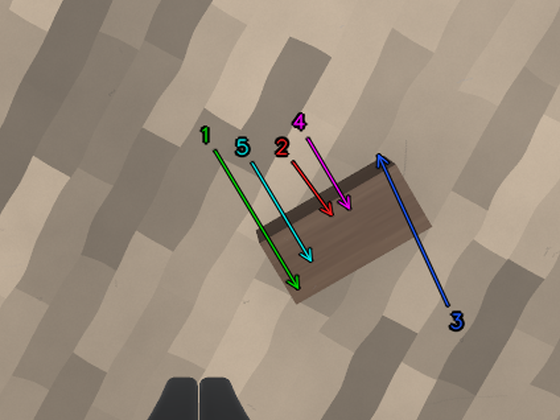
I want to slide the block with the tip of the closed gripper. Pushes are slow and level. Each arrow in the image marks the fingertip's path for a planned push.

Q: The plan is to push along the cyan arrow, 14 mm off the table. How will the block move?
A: It slides, and turns counterclockwise by about 35° (seen from above).
